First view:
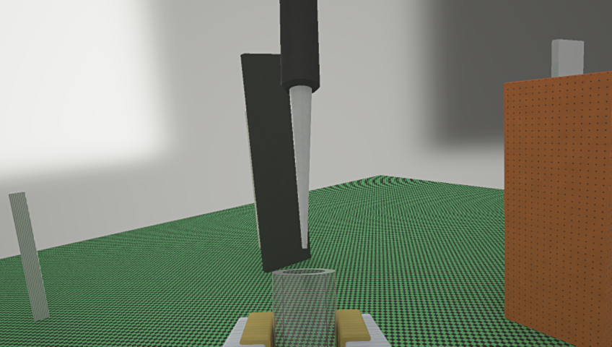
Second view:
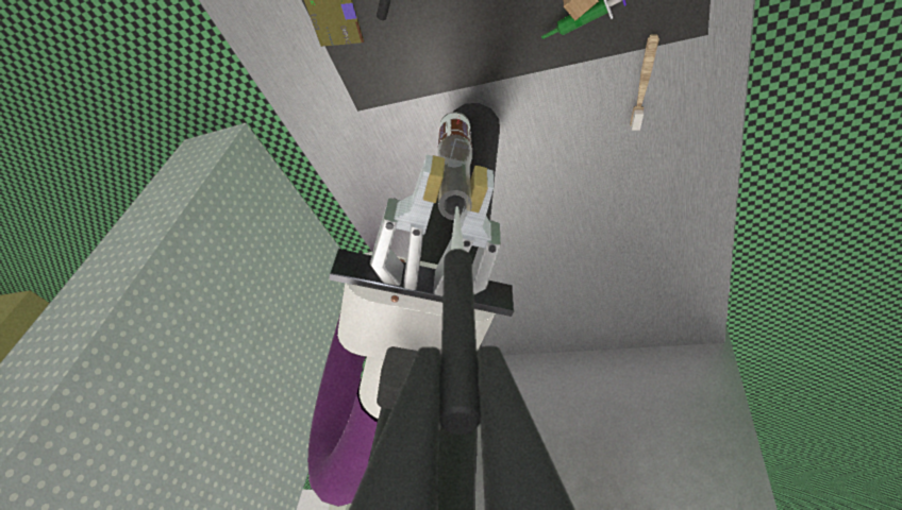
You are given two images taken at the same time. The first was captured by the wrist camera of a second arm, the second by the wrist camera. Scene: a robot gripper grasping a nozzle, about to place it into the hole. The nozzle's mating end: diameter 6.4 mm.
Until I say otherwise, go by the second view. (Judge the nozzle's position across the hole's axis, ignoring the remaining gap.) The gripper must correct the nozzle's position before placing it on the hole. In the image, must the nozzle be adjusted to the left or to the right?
To the left

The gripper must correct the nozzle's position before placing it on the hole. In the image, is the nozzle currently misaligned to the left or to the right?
To the right

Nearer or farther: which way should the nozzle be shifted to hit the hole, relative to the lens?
Farther
